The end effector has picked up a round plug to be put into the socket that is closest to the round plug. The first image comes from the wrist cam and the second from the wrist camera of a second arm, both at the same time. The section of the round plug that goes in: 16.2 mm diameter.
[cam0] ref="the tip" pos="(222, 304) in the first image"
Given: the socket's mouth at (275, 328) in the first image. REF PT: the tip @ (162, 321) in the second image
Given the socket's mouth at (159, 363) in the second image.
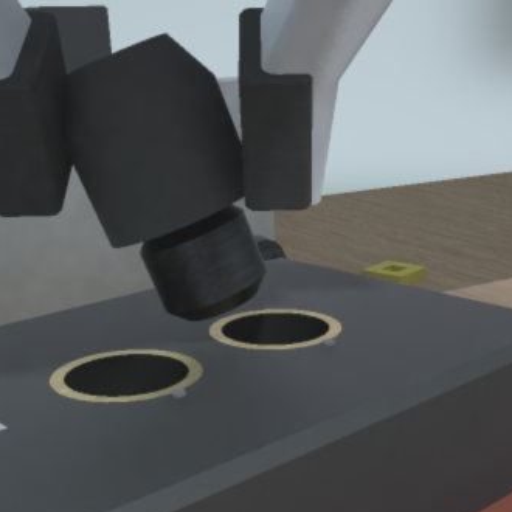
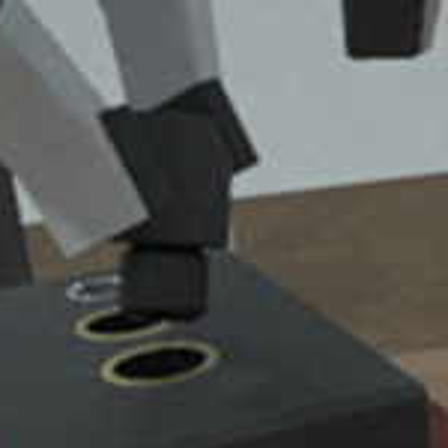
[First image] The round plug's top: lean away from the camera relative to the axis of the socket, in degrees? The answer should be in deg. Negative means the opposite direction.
+2
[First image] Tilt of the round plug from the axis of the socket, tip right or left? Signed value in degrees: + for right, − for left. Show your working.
Tip at (222, 304)
30 mm back along its center line: (136, 102)
If it were straight, that would be at (210, 87)
The difference has a component of 76.0 px left
At about 7.42 px/mm, that's 76.0 / 7.42 = 10.2 mm
Its top leans asin(10.2 / 30) = 20° that way, so its tip points right
Final answer: +20
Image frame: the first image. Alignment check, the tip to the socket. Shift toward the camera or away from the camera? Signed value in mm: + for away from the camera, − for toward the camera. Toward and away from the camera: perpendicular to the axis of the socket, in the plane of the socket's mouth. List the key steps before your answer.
The first image: tip at (222, 304), socket at (275, 328)
The second image: tip at (162, 321), socket at (159, 363)
Let g be the gap along the axis, d the offset away from the first image's camera, and s the offset to the right in the first image
s ≈ -7.9 mm
In the first image it looks 3.7 mm out along the axis: 0.95 g + 0.3 d + 0.01 s = 3.7
In the second image it looks 1.6 mm across the axis (right is positive): 0.86 d - 0.51 s = 1.6
Solving: g = 4.9 mm, d = -2.8 mm
Final answer: +2.8
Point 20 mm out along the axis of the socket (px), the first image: (271, 195)
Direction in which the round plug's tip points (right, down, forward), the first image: [0.36, 0.84, 0.40]
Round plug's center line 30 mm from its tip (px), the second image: (170, 154)
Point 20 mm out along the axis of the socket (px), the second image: (142, 252)
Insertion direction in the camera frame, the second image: [0.09, 0.93, 0.35]
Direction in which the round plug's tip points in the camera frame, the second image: [-0.05, 1.00, 0.04]
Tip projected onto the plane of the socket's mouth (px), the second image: (166, 346)
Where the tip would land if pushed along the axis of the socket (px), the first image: (224, 335)
